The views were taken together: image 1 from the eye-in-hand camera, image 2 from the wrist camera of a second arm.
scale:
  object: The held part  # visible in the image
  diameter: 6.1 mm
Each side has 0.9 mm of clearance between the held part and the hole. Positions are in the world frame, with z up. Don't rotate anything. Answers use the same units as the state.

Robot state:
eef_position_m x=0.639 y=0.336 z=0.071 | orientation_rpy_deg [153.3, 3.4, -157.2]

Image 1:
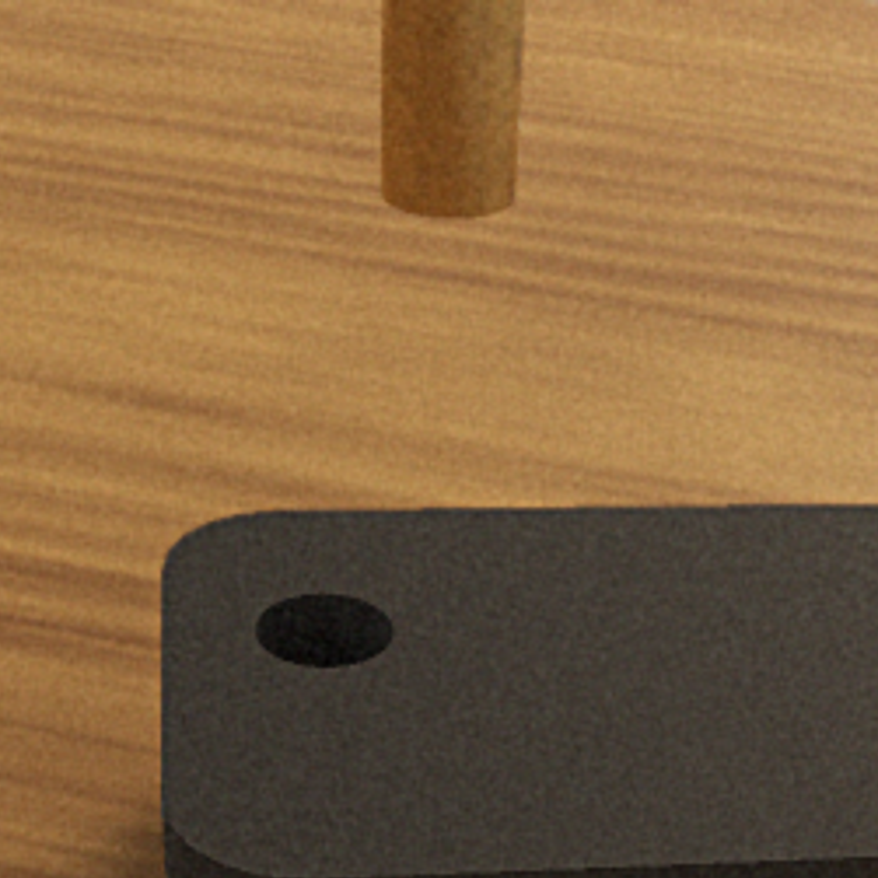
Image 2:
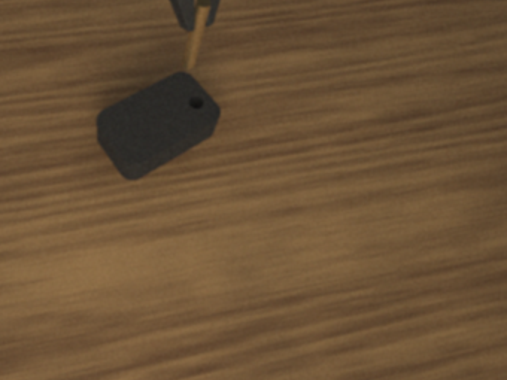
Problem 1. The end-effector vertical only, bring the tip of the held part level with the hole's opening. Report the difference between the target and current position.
x=0.000 y=0.000 z=-0.028

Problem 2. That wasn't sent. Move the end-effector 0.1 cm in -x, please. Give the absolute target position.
x=0.638 y=0.336 z=0.071
